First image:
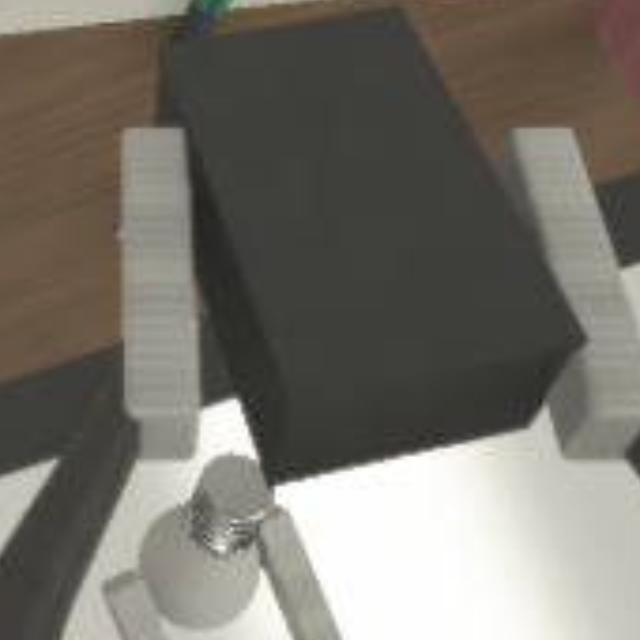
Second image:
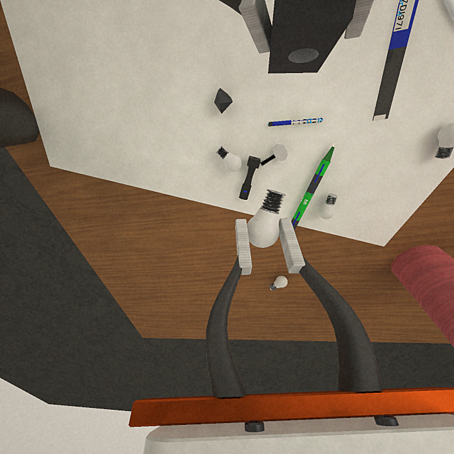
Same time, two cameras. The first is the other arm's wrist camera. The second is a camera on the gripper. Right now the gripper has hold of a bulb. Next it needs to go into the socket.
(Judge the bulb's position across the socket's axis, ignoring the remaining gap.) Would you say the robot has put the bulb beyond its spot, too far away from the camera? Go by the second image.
Yes

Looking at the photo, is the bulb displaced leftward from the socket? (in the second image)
Yes

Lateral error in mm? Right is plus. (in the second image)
-4 mm

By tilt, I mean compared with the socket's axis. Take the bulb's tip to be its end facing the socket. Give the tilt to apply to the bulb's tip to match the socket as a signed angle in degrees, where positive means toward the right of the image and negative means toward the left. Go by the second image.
-12.1°

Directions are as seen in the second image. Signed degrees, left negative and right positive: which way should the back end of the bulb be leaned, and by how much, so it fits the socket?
+12.1°

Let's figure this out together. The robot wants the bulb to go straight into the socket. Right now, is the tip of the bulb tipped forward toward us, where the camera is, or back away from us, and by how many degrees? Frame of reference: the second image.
Back away from us, 8.1 degrees.

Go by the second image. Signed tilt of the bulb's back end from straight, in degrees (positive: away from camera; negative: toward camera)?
-8.1°

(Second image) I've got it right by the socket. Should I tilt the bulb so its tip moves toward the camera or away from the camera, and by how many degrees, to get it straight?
Tip toward the camera, 8.1°
